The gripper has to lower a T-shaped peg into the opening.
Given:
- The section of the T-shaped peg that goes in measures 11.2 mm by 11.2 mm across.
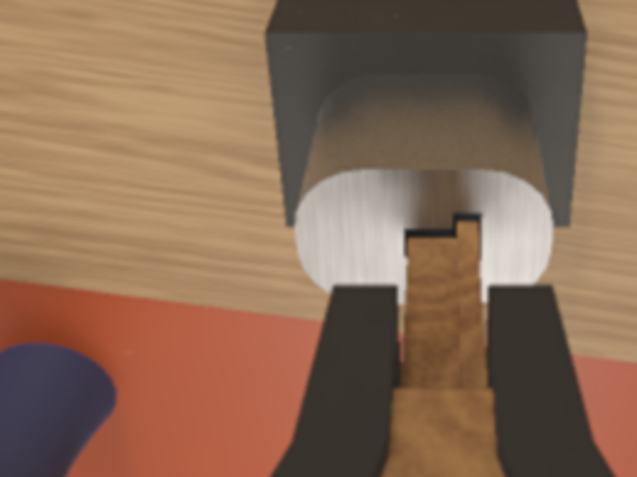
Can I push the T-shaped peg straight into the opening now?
Yes. It's lined up and straight, so slide it straight in.
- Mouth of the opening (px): (442, 243)
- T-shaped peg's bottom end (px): (442, 248)
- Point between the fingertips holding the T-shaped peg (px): (442, 336)
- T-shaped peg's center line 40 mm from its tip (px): (442, 461)
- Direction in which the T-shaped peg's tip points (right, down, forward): [0.00, -0.51, 0.86]
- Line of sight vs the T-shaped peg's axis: 40 deg
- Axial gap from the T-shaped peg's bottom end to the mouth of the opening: 2 mm
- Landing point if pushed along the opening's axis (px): (442, 241)
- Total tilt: 0 deg
